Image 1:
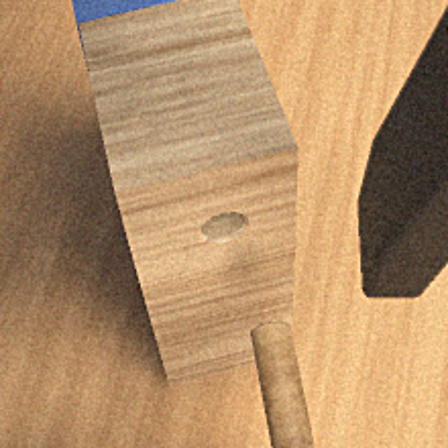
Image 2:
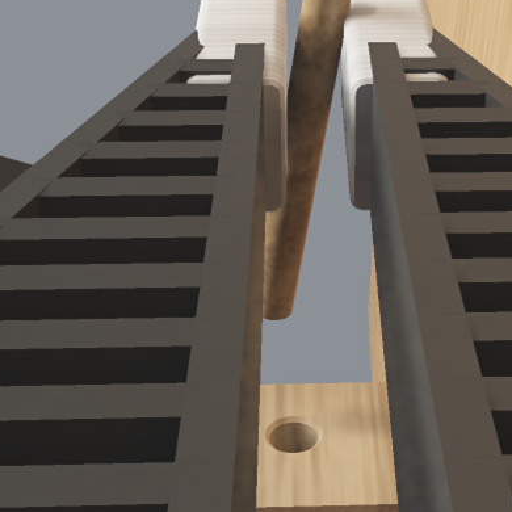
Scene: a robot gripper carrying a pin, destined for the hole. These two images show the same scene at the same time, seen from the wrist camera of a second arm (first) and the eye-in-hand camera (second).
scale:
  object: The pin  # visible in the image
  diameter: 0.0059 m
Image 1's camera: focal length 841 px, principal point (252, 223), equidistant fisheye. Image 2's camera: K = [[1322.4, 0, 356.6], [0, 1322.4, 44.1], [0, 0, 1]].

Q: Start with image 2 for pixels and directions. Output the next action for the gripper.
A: Swing the pin's rear end 9 degrees left and 6 degrees farther from the camera, pivoting on its leading end. Shift the pin 2.9 mm right and 1.8 mm closer to the camera. Then guide it straight in.
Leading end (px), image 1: (270, 327)
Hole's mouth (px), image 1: (223, 228)
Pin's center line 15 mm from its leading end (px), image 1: (289, 427)
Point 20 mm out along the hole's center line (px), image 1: (258, 336)
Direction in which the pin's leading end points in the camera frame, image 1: [-0.17, -0.90, 0.41]
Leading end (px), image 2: (271, 308)
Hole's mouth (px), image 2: (293, 434)
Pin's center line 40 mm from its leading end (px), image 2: (315, 61)
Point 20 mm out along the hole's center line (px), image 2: (292, 317)
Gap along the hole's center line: 20.4 mm
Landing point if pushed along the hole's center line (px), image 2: (273, 427)
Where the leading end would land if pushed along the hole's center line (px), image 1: (233, 215)

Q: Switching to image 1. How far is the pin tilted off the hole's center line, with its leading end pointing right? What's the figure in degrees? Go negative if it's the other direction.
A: 7
